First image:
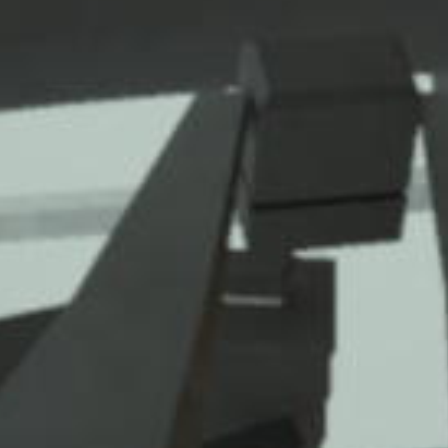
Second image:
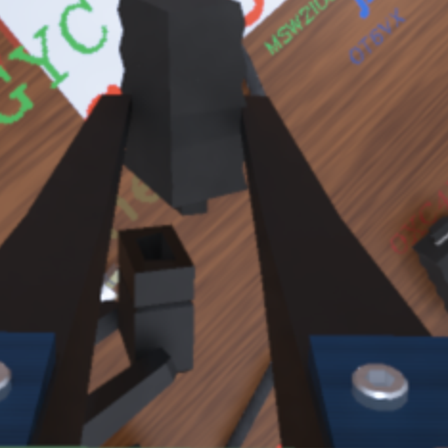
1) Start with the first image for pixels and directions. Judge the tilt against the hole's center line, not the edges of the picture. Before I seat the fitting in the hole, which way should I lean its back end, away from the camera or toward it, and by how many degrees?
Away from the camera, by 2.1 degrees.
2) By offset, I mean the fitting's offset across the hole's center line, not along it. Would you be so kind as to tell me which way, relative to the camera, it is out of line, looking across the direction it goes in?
Away from the camera
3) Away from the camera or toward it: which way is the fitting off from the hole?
away
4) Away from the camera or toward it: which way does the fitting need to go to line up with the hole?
toward
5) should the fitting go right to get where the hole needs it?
yes
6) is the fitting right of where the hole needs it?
no
